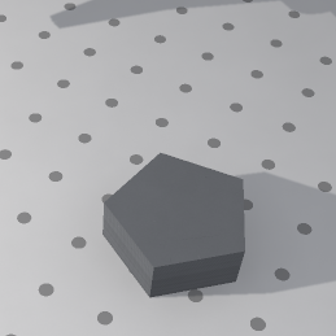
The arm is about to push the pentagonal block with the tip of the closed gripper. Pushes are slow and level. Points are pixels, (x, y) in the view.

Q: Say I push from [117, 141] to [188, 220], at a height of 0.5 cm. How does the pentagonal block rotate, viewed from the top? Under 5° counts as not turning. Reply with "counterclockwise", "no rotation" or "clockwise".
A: clockwise
